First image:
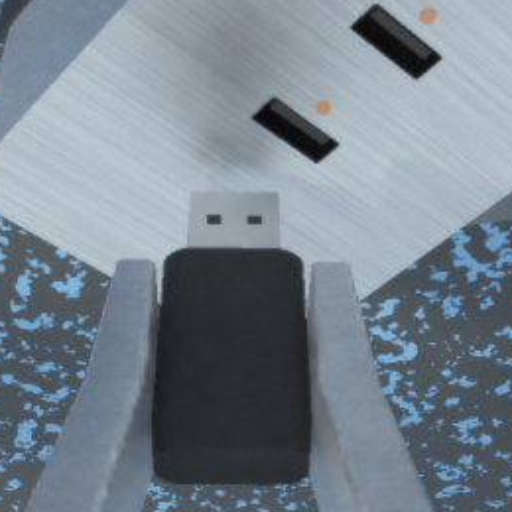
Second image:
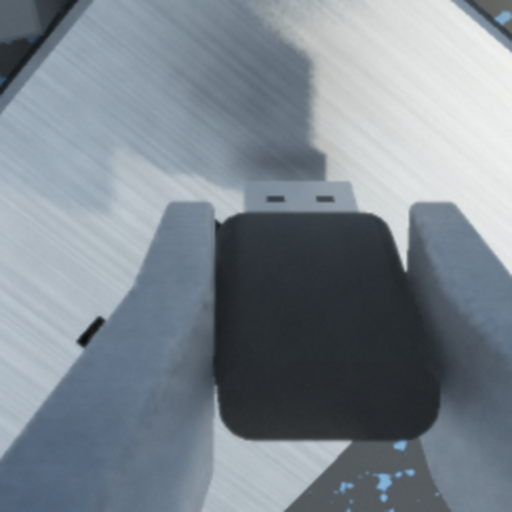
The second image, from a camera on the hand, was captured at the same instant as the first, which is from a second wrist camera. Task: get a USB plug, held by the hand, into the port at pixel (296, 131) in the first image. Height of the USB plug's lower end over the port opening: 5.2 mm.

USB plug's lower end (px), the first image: [234, 203]
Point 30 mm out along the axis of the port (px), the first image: [304, 295]
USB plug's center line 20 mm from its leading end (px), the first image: [233, 312]
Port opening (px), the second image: [224, 249]
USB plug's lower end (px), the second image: [297, 199]
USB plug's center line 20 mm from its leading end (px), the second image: [309, 276]
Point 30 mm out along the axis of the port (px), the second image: [224, 380]
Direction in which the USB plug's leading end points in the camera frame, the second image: [0.00, -0.29, 0.96]
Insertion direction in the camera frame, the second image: [0.00, -0.29, 0.96]
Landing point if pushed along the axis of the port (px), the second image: [294, 183]
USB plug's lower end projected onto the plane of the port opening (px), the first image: [234, 177]
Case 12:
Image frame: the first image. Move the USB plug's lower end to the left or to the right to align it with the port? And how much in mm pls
8.5 mm right
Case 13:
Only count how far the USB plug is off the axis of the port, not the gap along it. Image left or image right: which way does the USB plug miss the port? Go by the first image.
Image left
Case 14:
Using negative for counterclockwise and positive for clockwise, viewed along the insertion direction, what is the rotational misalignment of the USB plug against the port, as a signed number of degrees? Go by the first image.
-40°
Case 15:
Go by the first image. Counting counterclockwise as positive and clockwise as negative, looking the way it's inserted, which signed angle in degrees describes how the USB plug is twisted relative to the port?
40°
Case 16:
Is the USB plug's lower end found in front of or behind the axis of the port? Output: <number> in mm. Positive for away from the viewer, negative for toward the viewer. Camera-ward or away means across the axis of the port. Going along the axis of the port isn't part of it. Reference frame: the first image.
8.0
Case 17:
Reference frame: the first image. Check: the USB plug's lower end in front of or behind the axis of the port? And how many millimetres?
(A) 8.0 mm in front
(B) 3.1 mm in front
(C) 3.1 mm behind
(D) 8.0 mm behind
D
